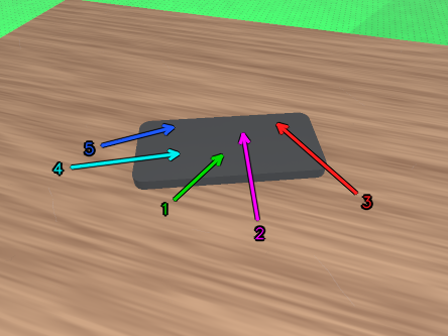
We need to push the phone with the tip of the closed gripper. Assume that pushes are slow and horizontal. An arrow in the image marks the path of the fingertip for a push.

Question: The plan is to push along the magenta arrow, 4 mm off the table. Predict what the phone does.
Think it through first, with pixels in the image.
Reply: The push goes from (257, 219) to (243, 134).
In the image, it goes mostly up.
The center of mass is at (228, 147).
The push's line passes right of the center of mass.
Pushing up, right of the center of mass, turns it counterclockwise.
Answer: It slides, and turns counterclockwise by about 30° (seen from above).
